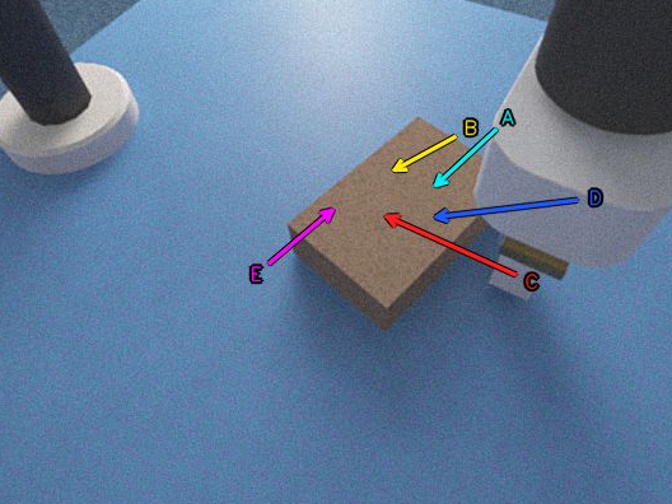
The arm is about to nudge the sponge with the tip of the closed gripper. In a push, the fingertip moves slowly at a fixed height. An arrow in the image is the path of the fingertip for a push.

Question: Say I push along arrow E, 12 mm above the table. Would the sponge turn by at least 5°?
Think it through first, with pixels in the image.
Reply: The push goes from [269, 262] to [332, 210].
In the image, it goes mostly right.
The center of mass is at [402, 215].
The push's line passes above the center of mass.
Pushing right, above the center of mass, turns it clockwise.
Answer: Yes.
